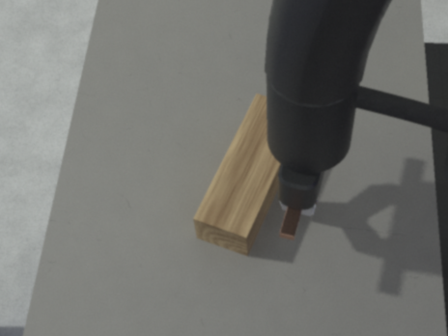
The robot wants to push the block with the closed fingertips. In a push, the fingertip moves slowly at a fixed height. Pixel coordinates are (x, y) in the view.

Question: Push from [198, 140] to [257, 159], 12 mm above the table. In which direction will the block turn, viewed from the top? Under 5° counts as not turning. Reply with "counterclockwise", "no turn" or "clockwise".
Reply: clockwise
